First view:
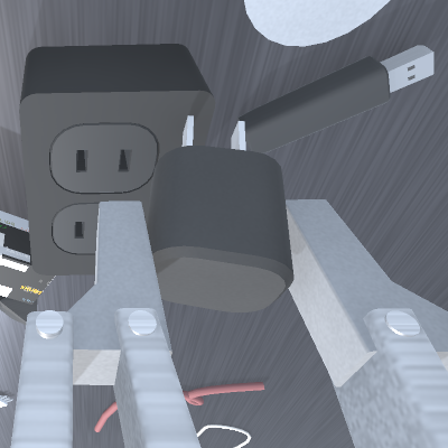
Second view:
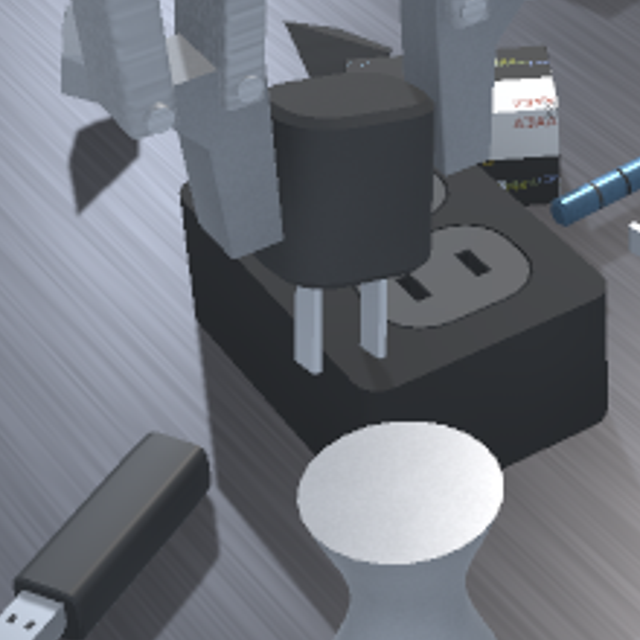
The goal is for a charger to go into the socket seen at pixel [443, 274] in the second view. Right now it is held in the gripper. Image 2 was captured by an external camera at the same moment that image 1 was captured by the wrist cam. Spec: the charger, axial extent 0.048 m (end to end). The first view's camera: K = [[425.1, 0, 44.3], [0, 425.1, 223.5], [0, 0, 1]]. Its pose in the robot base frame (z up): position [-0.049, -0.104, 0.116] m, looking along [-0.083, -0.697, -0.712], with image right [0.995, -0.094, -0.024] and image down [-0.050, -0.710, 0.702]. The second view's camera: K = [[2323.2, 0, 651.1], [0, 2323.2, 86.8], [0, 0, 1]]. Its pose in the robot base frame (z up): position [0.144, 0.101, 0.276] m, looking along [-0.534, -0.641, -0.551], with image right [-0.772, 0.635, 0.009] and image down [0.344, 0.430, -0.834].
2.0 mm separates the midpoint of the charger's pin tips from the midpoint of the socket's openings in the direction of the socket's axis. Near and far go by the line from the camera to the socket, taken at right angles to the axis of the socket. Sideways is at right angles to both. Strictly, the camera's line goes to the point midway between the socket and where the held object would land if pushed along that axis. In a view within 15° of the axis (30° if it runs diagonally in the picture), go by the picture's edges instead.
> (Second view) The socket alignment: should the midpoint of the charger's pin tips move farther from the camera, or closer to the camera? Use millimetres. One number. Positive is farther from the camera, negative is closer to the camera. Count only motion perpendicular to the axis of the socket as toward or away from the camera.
24.3
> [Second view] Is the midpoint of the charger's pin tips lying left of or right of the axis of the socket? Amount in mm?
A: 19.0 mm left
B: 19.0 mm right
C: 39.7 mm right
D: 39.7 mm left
A
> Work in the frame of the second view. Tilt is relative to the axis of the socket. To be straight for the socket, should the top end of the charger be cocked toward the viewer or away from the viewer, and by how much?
Toward the viewer, 16°
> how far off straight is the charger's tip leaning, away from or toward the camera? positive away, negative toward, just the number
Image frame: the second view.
-16°
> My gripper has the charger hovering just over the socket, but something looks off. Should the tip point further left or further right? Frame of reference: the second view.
Further right.
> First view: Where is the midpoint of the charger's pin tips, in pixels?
(212, 126)
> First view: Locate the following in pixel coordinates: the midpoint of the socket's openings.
(103, 160)
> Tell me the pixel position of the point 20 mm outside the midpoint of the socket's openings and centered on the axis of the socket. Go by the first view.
(109, 206)
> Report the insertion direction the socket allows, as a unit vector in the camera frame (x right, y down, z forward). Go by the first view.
[0.02, -0.70, 0.71]
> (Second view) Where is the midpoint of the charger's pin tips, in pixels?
(340, 360)
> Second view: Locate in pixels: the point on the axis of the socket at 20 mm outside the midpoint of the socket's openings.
(438, 186)
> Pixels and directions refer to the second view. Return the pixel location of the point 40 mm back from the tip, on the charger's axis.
(344, 141)
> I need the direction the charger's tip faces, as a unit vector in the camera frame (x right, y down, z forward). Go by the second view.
[-0.06, 0.95, 0.30]
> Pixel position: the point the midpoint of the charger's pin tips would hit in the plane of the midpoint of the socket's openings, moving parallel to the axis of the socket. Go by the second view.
(341, 369)
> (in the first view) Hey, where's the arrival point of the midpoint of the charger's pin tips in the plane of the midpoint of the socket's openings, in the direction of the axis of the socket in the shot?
(210, 122)
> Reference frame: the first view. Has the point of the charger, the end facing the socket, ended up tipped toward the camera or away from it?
Toward the camera
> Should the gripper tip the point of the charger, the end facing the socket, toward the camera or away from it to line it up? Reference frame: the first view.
Away from it
